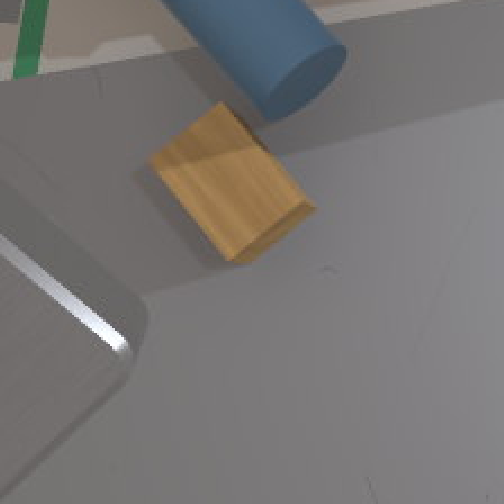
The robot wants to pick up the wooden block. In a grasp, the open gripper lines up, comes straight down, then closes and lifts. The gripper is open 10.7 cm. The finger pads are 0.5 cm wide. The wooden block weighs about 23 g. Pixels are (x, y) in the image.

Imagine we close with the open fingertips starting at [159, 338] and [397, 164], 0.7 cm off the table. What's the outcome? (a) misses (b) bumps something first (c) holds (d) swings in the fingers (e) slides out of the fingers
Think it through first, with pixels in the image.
Way in: clear.
Between the pads: nothing. They close 0.2 cm to the side of it.
Answer: a
